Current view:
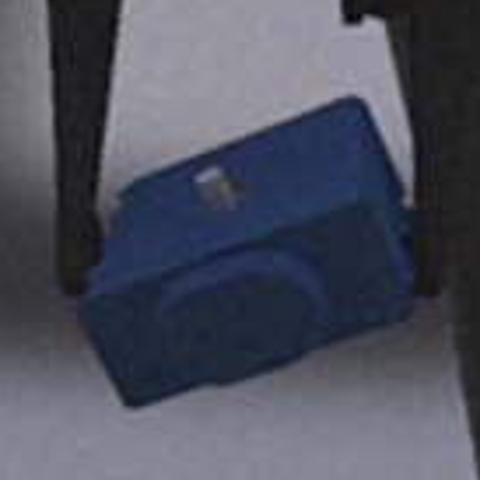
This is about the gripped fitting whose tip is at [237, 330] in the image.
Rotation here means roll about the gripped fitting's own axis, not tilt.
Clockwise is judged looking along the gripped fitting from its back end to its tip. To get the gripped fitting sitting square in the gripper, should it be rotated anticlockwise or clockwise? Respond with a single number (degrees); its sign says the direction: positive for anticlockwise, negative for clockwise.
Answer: 21.3
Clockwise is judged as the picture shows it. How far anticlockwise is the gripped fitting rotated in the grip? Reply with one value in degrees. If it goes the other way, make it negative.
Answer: 21.3
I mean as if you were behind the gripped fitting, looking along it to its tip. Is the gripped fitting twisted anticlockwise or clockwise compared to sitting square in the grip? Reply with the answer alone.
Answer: clockwise
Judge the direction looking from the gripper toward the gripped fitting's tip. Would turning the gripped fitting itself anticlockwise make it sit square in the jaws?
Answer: yes
